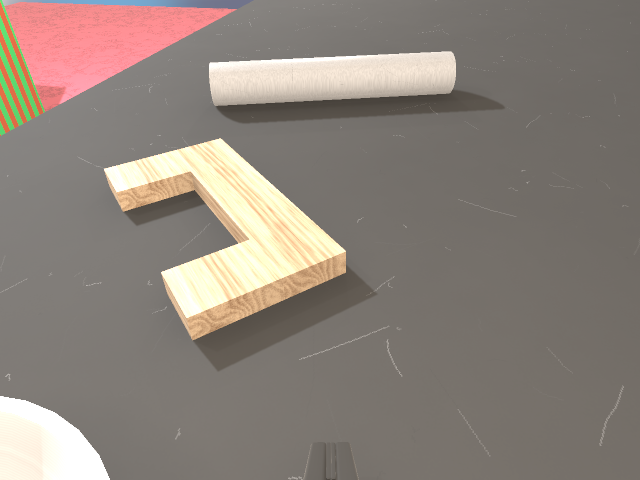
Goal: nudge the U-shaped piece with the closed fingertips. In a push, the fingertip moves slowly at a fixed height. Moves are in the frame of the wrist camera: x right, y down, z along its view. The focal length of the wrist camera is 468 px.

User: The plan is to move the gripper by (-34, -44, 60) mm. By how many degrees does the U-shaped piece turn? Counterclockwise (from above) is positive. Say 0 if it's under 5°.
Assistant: 0
